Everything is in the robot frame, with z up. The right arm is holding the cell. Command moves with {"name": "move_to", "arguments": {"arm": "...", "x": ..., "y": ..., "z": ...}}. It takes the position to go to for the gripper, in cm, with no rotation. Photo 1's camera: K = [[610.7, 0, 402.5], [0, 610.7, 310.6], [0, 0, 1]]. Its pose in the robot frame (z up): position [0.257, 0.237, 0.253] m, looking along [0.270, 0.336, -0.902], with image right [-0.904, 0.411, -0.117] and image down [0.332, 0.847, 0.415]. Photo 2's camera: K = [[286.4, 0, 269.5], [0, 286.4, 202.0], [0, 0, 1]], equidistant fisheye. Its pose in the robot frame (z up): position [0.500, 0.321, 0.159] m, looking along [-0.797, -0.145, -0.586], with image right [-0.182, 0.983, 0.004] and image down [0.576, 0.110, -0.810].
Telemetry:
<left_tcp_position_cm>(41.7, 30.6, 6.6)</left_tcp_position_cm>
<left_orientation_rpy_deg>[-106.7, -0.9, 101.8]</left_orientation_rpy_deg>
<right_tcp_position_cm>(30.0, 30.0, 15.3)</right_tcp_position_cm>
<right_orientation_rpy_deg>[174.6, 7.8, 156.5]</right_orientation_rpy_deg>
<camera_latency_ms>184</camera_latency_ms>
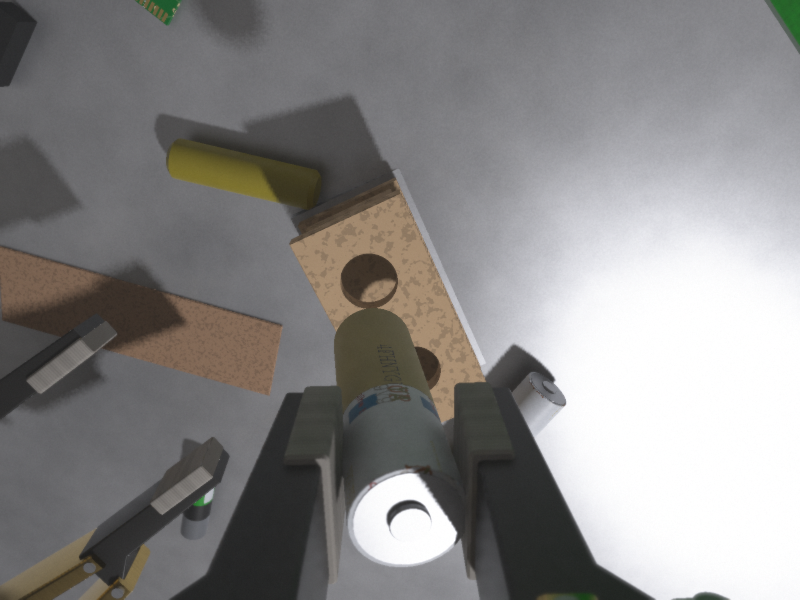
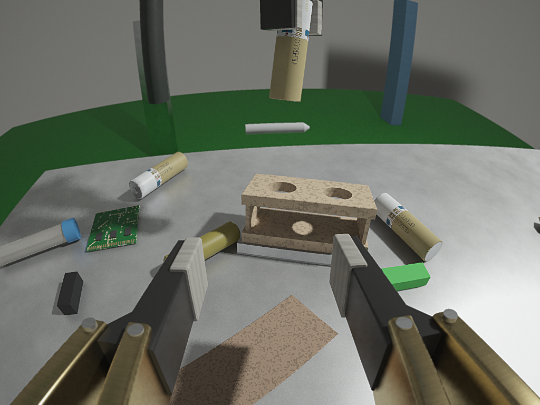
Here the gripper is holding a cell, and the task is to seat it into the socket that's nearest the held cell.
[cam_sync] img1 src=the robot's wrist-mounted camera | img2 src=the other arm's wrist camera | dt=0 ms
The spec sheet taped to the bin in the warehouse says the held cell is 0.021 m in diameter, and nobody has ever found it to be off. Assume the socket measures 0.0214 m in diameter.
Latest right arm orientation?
[174.6, 7.8, 156.5]
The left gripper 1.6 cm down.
{"name": "move_to", "arguments": {"arm": "left", "x": 41.7, "y": 30.6, "z": 5.0}}
